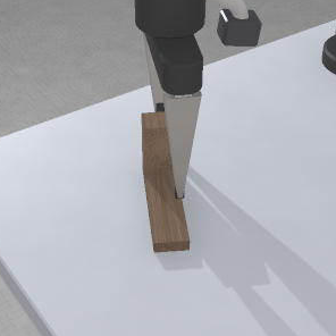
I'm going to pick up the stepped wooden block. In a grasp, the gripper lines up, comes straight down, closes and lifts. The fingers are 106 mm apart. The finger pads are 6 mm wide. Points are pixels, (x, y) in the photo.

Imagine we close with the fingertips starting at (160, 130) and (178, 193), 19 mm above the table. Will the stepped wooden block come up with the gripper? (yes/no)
yes
